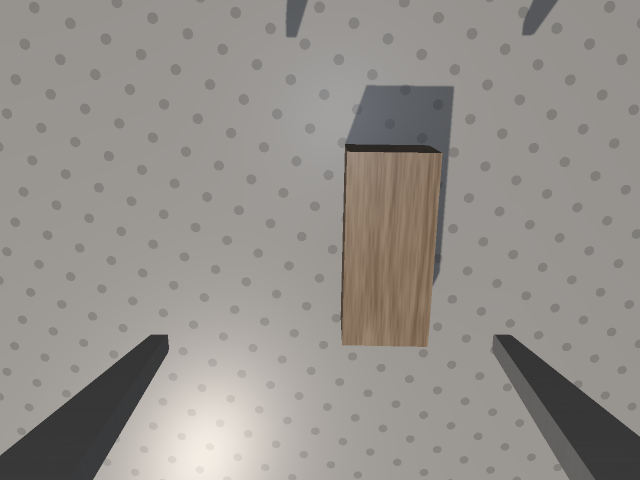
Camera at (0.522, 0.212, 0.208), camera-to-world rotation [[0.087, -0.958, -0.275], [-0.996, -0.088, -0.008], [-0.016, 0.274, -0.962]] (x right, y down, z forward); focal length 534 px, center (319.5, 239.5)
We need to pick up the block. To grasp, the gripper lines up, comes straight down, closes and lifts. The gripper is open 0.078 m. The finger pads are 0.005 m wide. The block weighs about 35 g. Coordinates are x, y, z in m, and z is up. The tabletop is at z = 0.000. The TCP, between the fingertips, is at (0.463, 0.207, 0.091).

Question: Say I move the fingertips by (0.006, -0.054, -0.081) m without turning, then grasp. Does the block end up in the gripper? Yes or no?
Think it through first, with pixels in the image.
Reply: Open fingertips: (370, 243) and (574, 242)
Their height above the table: 0.010 m
Way in: a finger hits the block at (373, 260).
Answer: No

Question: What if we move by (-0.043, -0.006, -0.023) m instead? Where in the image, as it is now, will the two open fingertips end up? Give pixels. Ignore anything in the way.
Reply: (209, 438) and (466, 439)

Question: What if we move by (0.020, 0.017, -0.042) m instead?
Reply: (154, 215) and (408, 214)

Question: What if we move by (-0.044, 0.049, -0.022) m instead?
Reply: (26, 426) and (282, 426)

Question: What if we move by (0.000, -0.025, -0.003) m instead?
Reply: (274, 344) and (591, 344)

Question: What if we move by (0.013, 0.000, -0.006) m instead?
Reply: (176, 283) and (494, 283)

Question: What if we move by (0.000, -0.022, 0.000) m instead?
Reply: (260, 349) and (585, 349)

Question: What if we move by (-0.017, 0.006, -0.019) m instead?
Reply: (167, 363) and (443, 363)
